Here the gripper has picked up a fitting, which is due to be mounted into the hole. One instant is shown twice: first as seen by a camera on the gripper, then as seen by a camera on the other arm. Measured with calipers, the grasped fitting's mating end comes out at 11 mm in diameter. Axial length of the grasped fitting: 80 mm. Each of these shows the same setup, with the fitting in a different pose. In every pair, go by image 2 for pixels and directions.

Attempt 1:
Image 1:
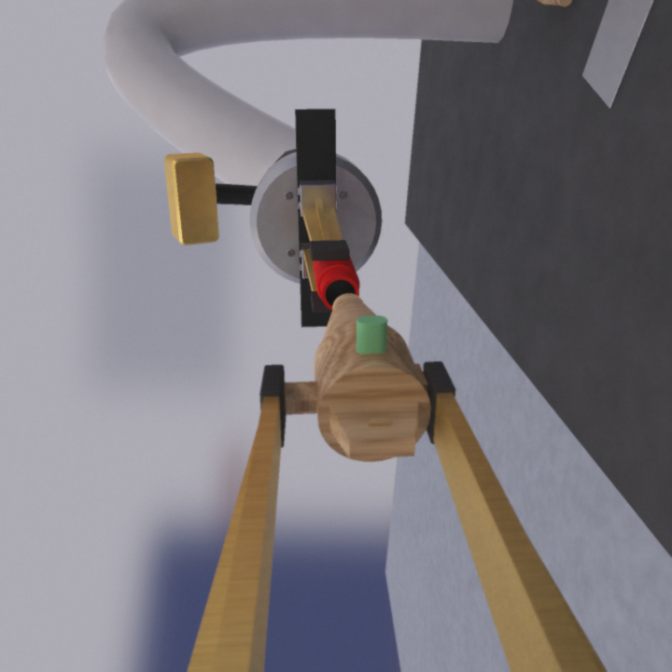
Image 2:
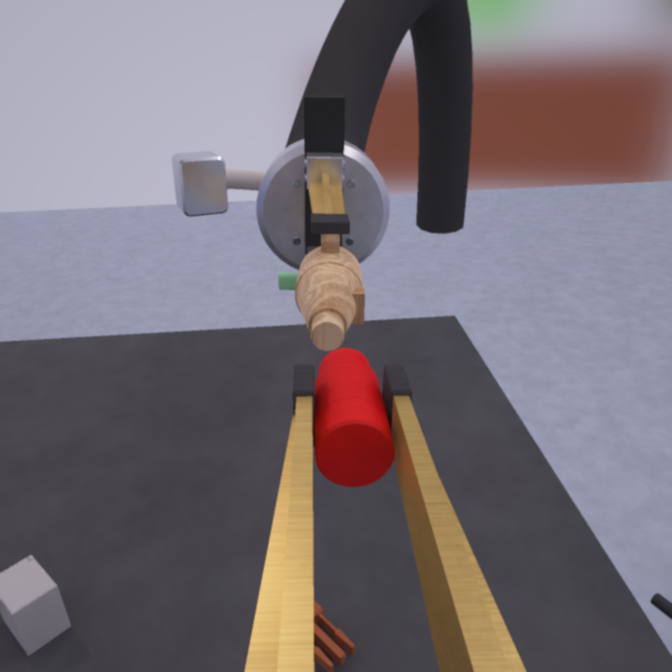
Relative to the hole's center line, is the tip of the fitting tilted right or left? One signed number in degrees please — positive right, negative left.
-3

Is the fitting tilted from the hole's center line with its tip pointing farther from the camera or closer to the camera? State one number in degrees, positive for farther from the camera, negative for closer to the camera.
0

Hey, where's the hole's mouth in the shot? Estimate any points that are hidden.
(344, 371)

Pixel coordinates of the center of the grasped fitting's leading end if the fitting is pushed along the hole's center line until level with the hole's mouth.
(329, 372)

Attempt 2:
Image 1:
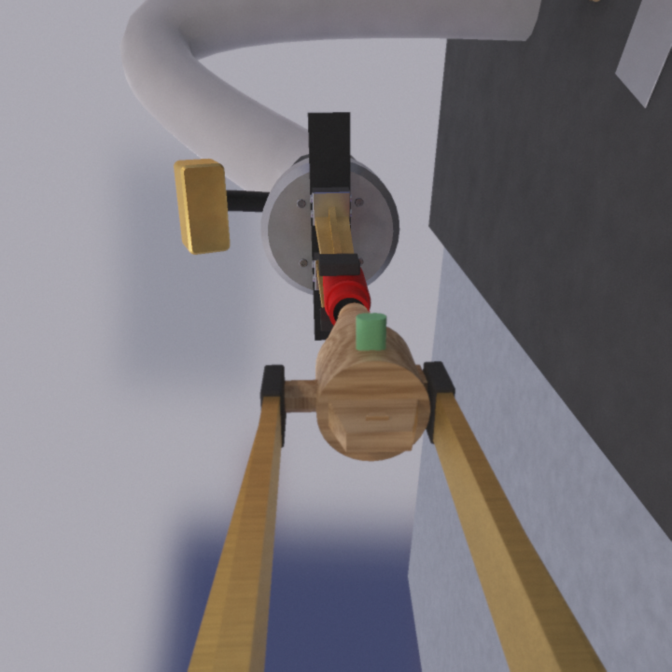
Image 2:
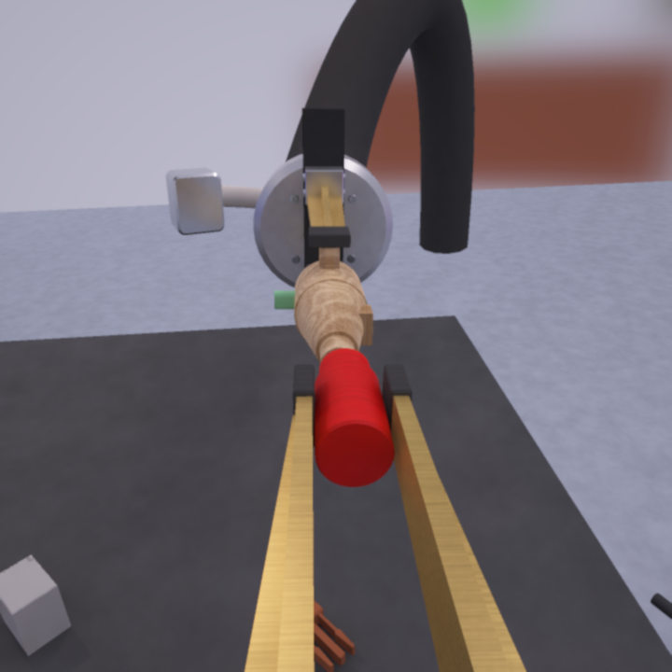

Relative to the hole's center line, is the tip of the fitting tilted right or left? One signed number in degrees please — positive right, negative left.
1

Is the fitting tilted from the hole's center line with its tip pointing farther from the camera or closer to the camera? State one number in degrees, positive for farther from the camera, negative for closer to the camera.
0

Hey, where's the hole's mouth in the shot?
(344, 371)

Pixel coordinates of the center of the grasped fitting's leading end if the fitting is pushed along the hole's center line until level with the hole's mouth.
(340, 374)

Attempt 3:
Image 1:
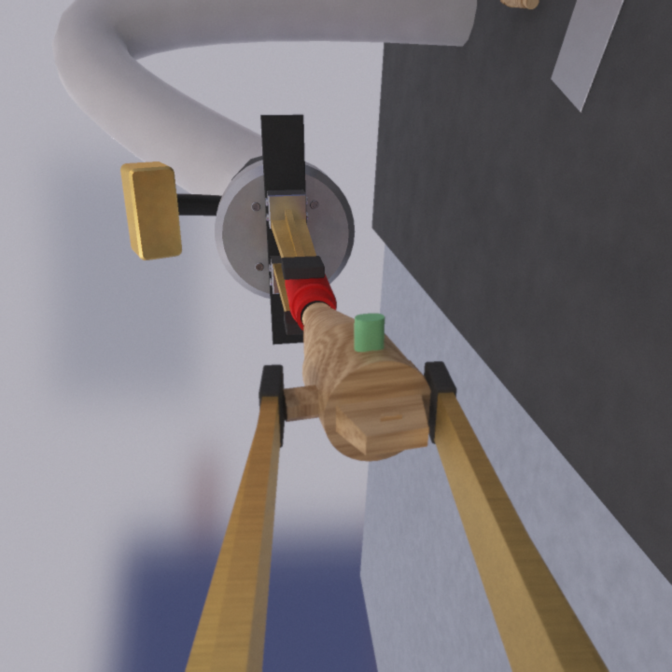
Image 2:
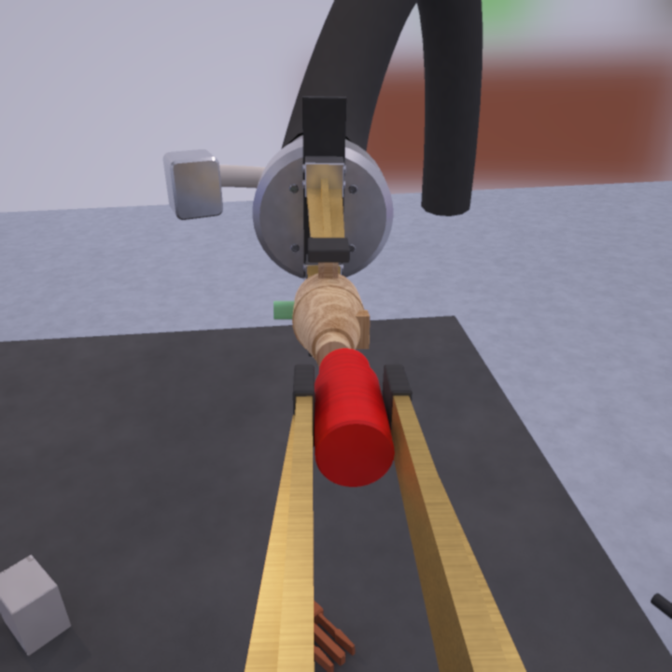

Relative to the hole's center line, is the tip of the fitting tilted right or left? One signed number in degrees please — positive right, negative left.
1

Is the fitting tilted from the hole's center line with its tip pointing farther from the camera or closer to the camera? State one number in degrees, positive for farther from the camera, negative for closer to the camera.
-6

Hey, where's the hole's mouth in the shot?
(344, 371)

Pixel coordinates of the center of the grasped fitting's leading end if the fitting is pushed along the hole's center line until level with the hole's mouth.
(335, 369)

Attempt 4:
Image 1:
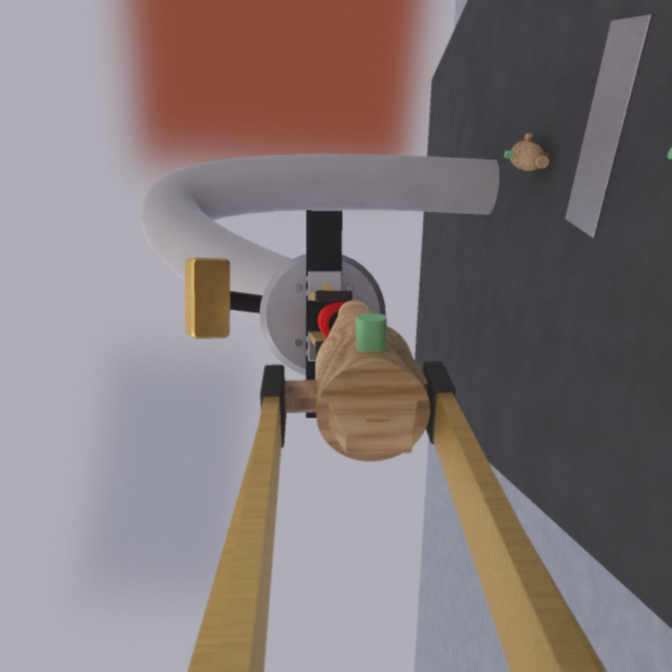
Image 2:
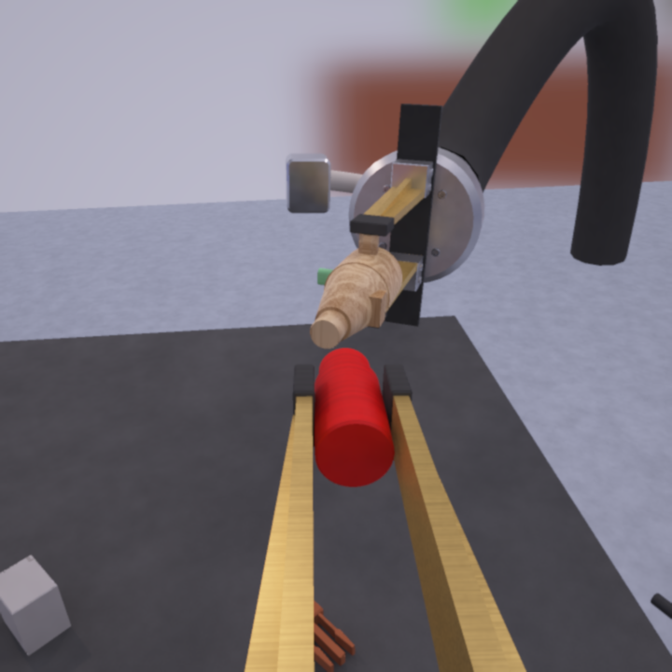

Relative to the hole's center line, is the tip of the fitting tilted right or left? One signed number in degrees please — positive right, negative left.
-19

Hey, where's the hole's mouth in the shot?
(344, 371)

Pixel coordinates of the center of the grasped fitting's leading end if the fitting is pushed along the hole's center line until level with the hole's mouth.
(327, 375)

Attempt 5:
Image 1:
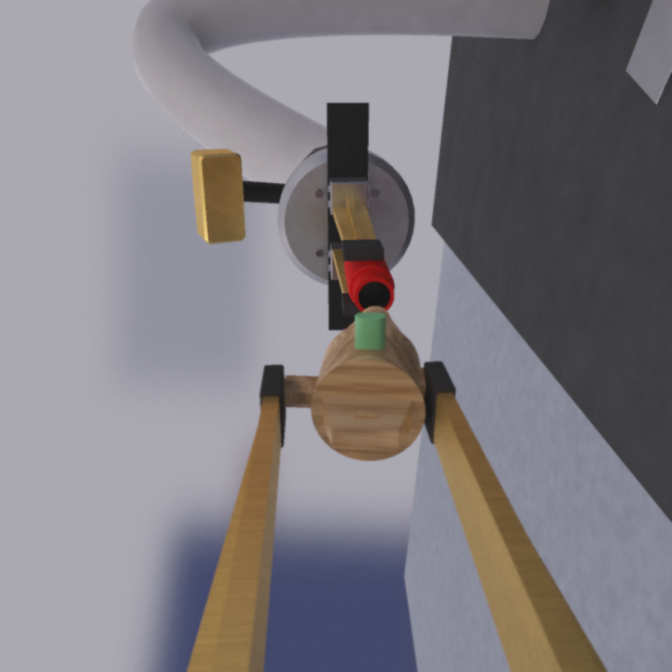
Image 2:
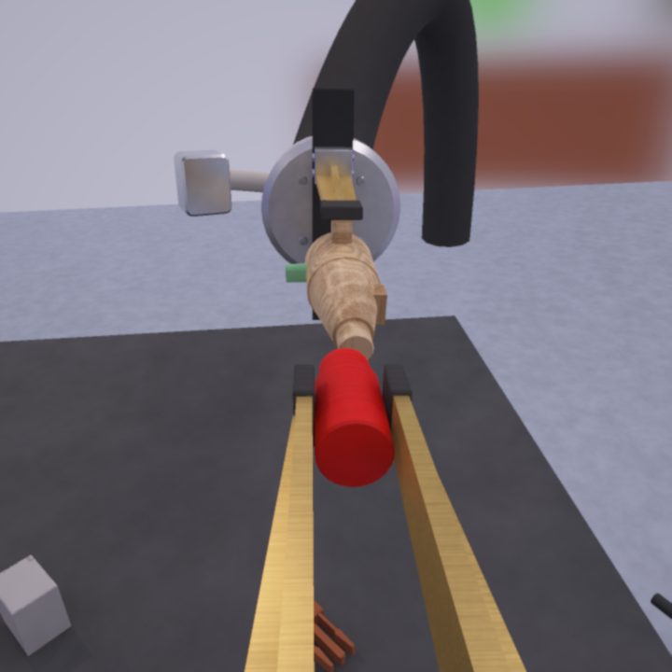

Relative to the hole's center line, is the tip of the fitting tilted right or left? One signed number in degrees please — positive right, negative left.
1

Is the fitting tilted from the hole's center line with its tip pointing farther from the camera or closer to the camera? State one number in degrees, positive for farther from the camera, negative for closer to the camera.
8

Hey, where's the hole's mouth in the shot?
(344, 371)

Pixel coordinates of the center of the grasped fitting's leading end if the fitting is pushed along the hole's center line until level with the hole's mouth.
(359, 368)

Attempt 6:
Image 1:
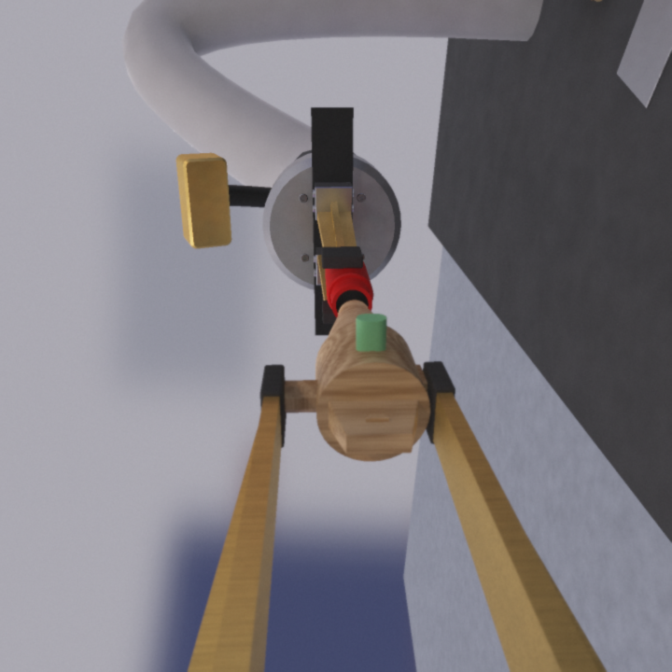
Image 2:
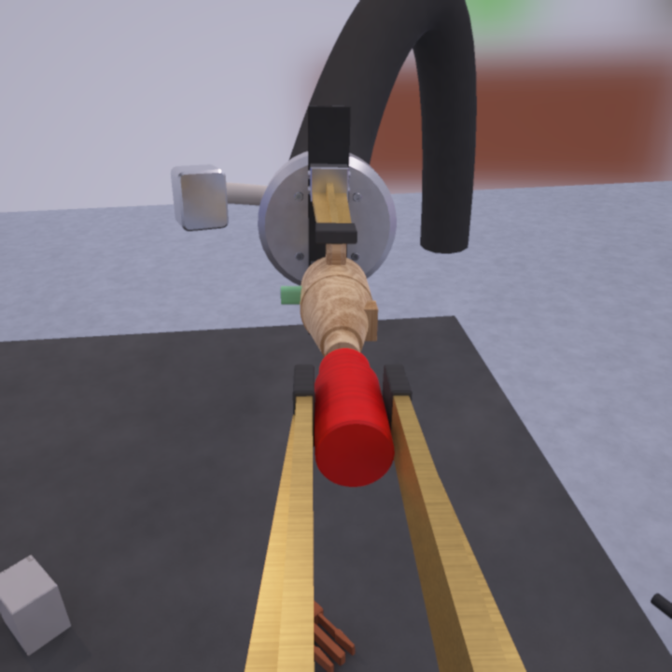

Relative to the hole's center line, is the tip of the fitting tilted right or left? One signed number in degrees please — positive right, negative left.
0

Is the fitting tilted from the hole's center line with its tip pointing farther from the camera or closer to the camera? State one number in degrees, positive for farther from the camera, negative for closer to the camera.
0

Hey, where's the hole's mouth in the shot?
(344, 371)

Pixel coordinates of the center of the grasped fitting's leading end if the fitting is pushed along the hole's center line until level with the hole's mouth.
(344, 371)
